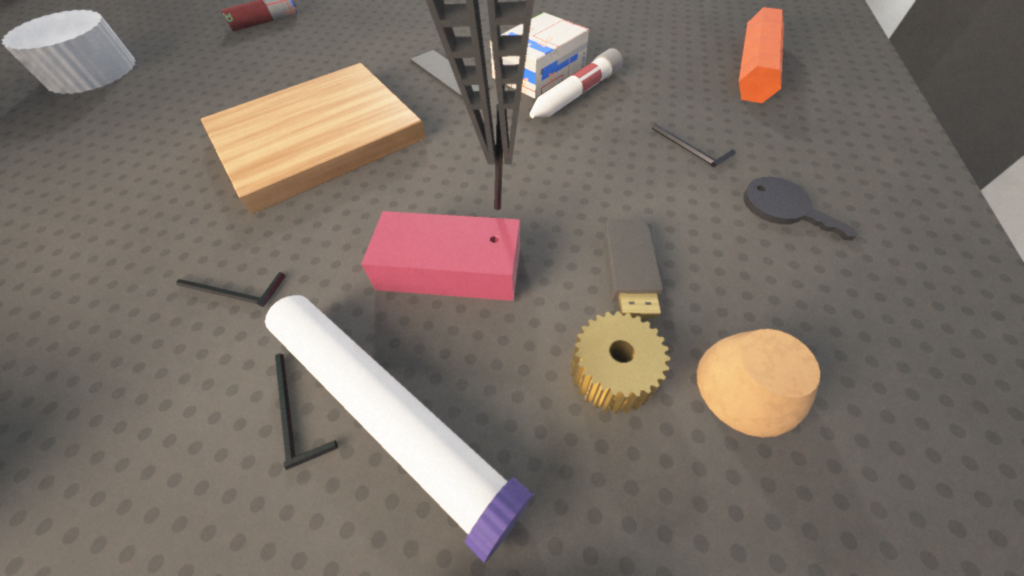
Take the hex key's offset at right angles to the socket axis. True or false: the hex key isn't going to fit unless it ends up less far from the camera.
True
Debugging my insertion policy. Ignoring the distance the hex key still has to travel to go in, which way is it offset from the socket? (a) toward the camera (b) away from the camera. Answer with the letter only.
b
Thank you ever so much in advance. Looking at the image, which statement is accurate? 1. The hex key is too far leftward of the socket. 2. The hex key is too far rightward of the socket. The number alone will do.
2
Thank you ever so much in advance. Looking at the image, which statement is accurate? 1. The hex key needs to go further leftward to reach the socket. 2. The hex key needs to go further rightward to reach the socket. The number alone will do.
1
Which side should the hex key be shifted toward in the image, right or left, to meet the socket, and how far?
Left, 2.3 mm
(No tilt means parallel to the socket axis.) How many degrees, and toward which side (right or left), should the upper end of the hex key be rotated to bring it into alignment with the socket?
6° to the left
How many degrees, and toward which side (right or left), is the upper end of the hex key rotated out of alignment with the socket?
6° to the right
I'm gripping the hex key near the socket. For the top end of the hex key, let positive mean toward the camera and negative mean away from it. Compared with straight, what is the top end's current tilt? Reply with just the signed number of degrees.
-11
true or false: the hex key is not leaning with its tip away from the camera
true
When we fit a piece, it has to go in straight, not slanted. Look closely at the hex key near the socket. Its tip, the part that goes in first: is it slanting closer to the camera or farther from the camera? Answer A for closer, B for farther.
A
